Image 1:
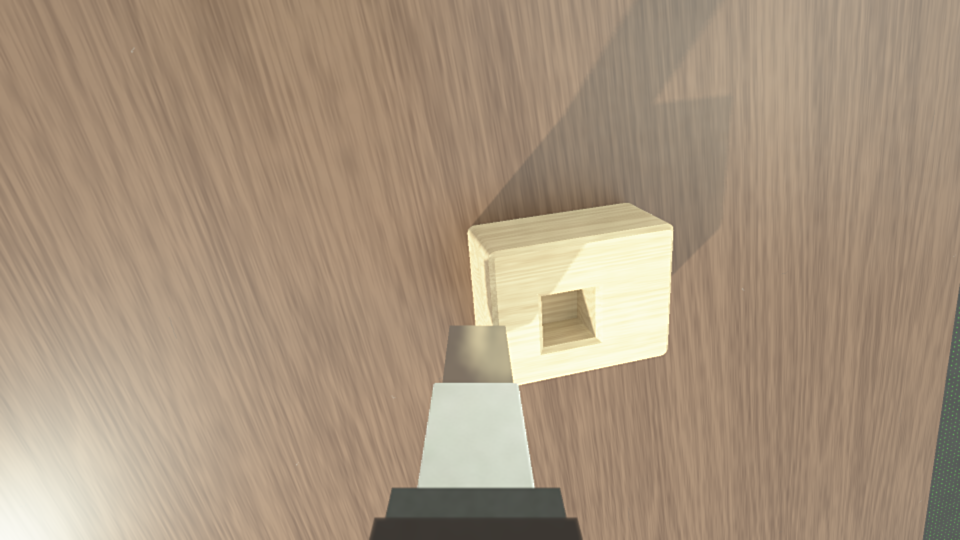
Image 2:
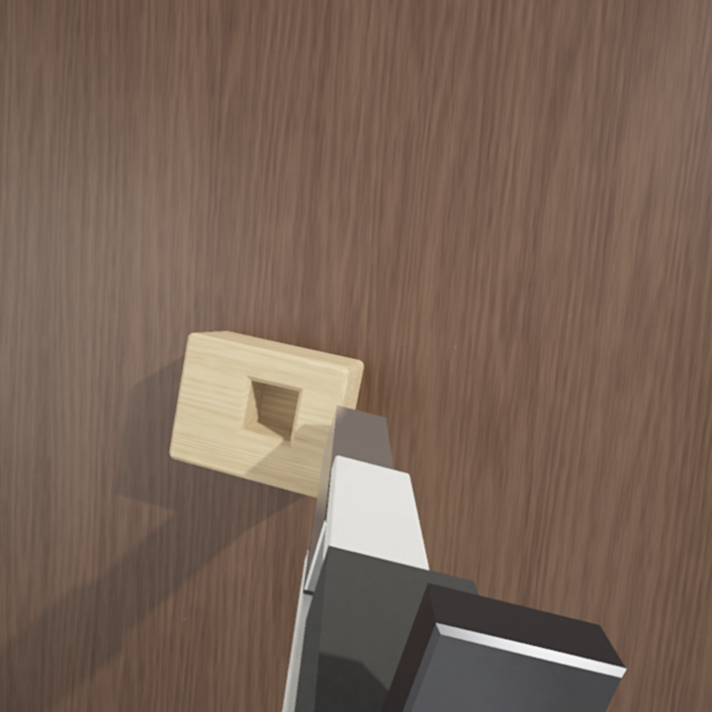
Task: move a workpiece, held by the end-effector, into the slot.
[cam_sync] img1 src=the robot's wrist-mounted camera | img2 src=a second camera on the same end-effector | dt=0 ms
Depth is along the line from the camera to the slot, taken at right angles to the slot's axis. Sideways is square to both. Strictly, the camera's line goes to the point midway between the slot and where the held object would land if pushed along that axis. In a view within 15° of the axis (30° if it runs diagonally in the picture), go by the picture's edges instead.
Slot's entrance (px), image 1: (571, 319)
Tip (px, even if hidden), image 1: (477, 351)
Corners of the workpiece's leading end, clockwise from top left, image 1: (451, 326), (503, 326), (503, 375), (451, 375)
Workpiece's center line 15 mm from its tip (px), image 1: (477, 367)
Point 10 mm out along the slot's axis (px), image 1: (581, 330)
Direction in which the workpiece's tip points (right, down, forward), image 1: [0.00, -0.24, 0.97]
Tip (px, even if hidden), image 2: (354, 433)
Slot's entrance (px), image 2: (269, 411)
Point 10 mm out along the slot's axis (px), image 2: (260, 415)
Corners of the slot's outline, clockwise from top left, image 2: (249, 380), (298, 392), (288, 442), (240, 430)
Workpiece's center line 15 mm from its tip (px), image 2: (354, 448)
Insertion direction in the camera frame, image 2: [0.20, -0.07, 0.98]
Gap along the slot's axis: 8 mm
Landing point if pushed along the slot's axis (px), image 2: (358, 429)
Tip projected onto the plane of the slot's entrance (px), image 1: (472, 341)
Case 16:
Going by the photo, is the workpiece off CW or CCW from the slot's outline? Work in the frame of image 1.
It's off 5° CW.
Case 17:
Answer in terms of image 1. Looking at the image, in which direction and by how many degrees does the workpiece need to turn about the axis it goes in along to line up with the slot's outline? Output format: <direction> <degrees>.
counterclockwise 5
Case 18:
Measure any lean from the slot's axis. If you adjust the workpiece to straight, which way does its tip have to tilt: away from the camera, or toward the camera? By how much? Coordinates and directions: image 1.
Toward the camera, 13 degrees
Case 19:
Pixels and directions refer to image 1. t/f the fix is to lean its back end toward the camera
false
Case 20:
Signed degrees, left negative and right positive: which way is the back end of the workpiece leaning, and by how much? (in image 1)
-8°
